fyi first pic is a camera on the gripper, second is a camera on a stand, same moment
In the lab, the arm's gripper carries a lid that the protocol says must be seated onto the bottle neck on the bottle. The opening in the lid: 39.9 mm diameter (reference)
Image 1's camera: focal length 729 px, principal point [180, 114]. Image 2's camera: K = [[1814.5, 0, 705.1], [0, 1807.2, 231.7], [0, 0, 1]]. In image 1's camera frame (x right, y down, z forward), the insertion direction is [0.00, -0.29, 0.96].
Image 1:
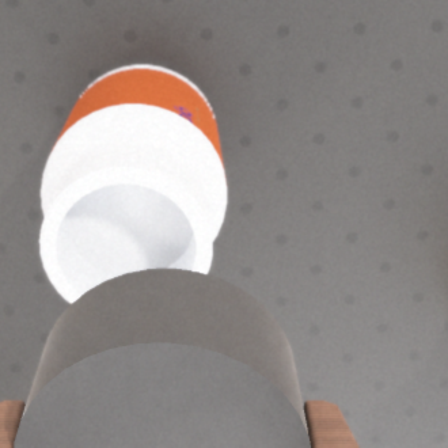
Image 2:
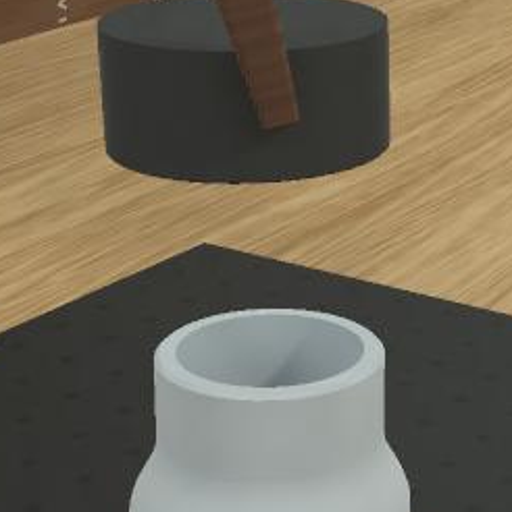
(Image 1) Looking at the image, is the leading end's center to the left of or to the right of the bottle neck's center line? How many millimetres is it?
right, 10.4 mm

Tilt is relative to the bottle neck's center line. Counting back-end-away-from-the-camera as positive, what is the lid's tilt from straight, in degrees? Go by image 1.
1.6 degrees

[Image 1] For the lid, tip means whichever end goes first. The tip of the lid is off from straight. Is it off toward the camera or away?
toward

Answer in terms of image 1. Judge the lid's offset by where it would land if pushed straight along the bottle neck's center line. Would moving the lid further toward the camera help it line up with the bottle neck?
Yes

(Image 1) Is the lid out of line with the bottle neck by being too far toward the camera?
No

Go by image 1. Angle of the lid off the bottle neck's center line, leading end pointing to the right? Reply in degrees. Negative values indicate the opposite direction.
1.2
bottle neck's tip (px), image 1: [126, 249]
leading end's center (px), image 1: [168, 379]
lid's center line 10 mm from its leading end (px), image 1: [165, 420]
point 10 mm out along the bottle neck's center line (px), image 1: [122, 271]
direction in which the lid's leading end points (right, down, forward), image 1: [0.02, -0.32, 0.95]
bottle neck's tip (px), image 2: [270, 349]
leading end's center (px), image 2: [250, 144]
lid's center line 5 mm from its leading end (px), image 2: [249, 114]
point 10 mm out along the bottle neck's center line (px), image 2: [270, 295]
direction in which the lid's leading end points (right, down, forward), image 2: [-0.04, 0.95, 0.32]
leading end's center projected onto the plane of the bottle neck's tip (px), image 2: [253, 374]
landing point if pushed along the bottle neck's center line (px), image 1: [170, 265]
